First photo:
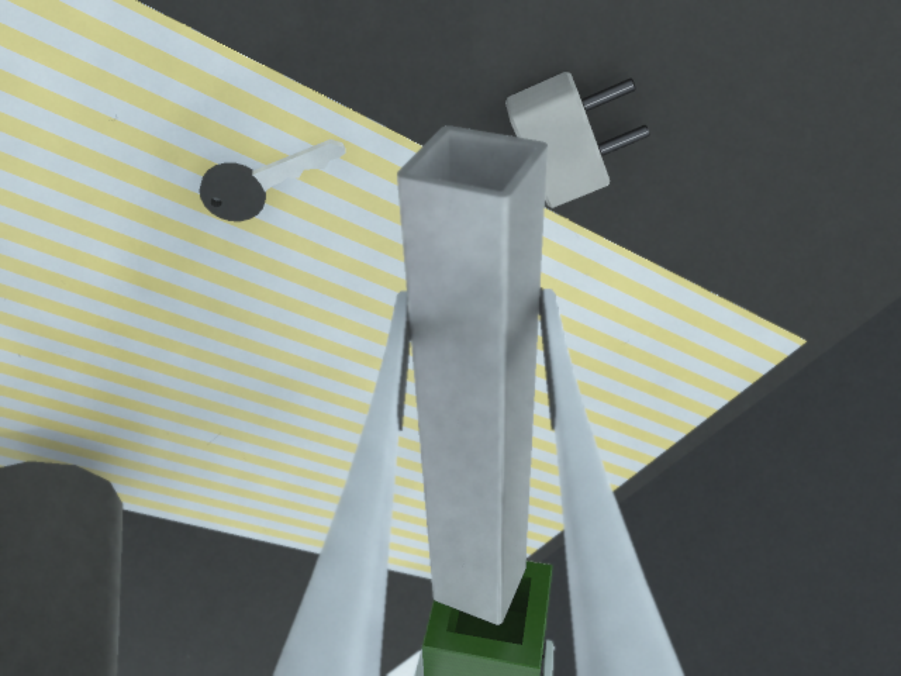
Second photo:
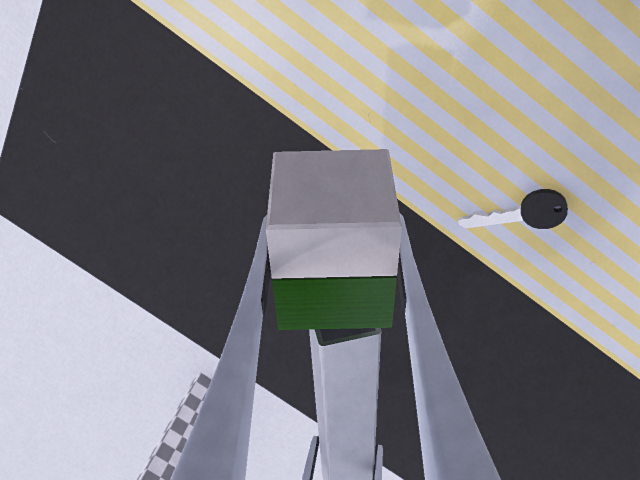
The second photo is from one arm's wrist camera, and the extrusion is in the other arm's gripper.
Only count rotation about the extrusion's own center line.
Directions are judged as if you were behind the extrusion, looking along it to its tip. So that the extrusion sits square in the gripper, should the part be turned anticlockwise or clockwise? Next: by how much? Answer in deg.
anticlockwise, 23°
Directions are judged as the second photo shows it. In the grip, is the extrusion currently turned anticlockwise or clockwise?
anticlockwise
